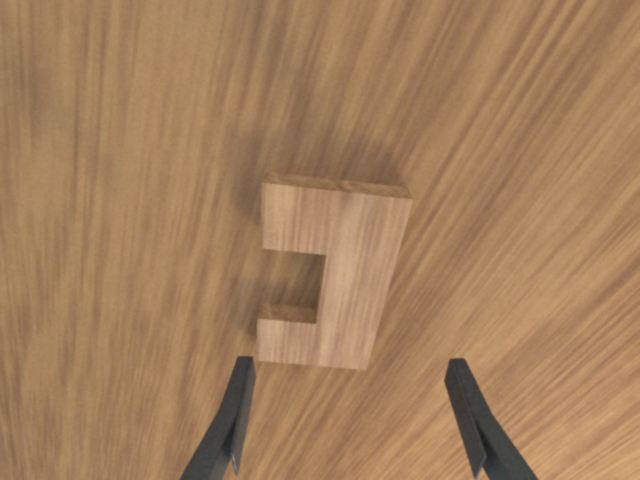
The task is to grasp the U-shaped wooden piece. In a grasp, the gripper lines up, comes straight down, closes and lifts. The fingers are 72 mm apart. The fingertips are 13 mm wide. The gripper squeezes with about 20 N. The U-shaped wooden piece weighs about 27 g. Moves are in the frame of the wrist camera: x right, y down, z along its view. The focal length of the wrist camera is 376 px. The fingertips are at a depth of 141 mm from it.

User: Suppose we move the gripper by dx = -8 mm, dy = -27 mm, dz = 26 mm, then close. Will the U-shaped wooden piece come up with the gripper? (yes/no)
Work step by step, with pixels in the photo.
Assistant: Open fingertips: (245, 288) and (407, 289)
Their height above the table: 6 mm
Way in: clear.
The fingers overlap it by 4 mm from their tips.
Width at the pads: 29 mm
Once gripped, the pads press on it head-on.
Weight: about 27 g
Center of mass: (330, 284), 10 mm horizontally from the middle of where it's gripped
The pads can hold that.
Answer: yes

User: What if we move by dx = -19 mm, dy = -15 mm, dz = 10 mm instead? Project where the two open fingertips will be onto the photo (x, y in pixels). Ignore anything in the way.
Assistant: (211, 320) and (390, 322)

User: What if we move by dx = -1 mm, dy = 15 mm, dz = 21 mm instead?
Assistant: (260, 384) and (427, 386)

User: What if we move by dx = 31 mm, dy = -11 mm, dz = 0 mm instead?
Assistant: (335, 337) and (528, 339)

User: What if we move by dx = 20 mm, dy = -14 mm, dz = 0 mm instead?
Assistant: (306, 329) and (498, 331)
